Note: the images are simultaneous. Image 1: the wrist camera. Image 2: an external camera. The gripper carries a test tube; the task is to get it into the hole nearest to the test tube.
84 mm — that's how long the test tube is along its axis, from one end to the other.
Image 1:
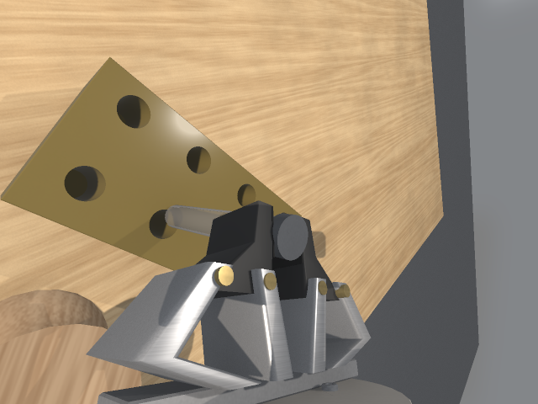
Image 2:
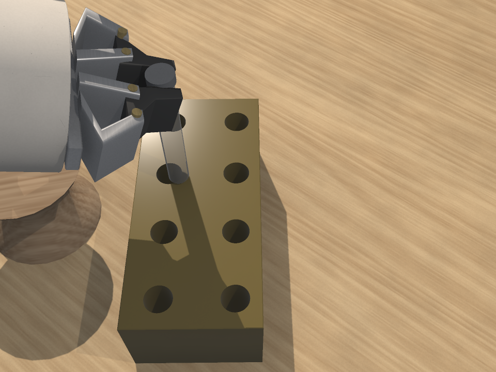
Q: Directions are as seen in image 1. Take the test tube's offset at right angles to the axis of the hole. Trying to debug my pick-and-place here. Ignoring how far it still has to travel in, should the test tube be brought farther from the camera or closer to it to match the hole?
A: Closer

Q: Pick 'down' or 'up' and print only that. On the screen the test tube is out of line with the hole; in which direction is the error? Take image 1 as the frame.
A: up

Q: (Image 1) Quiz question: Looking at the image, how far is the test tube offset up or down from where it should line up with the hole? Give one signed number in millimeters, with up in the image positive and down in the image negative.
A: +5 mm
